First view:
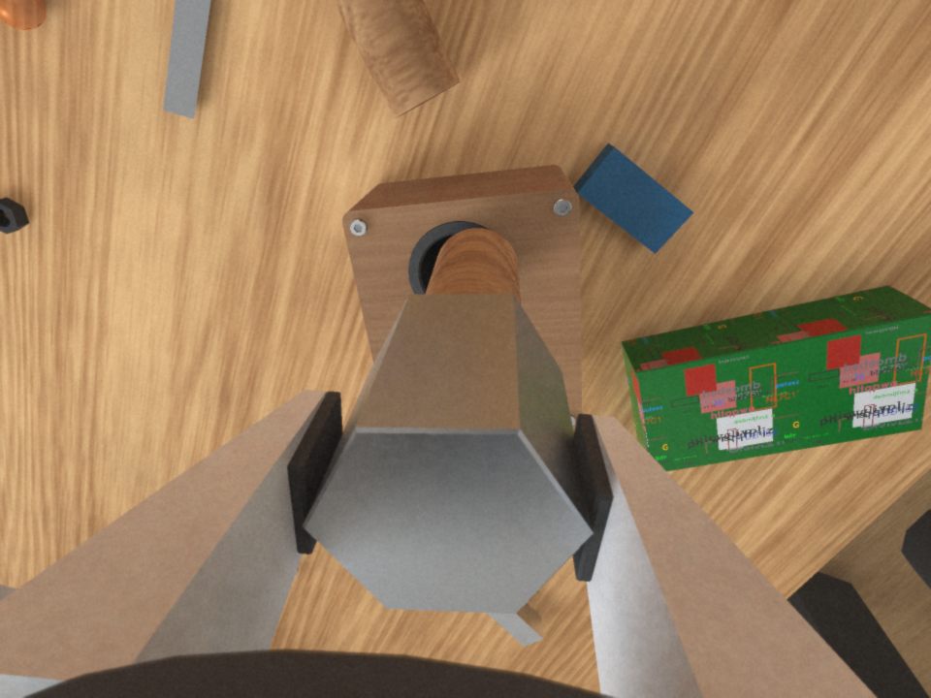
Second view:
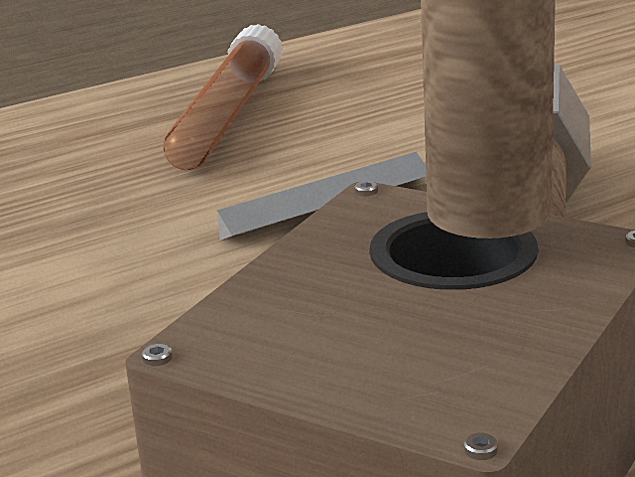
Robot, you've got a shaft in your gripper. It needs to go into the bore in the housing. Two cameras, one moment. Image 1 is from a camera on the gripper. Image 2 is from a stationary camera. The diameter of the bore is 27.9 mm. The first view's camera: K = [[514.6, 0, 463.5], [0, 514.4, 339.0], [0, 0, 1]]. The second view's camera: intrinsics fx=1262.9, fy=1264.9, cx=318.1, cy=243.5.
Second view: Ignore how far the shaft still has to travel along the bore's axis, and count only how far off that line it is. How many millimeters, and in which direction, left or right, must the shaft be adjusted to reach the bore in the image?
7.7 mm, left
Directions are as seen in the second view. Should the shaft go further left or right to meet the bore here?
left
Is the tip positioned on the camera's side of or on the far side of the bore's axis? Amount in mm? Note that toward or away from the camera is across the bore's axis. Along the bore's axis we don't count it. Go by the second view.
Far side, 1.4 mm
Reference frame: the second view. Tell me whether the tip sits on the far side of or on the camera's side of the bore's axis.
Far side
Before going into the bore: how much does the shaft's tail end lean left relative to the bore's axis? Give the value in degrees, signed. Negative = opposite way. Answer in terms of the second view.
1
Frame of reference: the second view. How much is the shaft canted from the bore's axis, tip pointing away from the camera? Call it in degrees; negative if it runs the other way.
1
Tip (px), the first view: [477, 268]
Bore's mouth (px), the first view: [460, 274]
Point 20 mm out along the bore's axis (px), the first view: [456, 296]
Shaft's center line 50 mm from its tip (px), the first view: [468, 340]
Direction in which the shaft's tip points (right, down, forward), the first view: [0.07, -0.47, 0.88]
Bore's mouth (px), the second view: [453, 245]
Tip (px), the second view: [488, 210]
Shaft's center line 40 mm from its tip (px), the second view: [487, 30]
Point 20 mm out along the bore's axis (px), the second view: [452, 160]
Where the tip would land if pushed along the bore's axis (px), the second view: [488, 242]
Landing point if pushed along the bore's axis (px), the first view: [478, 260]
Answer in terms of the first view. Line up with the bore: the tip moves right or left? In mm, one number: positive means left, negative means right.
5.1
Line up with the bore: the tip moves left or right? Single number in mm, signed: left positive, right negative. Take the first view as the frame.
5.1
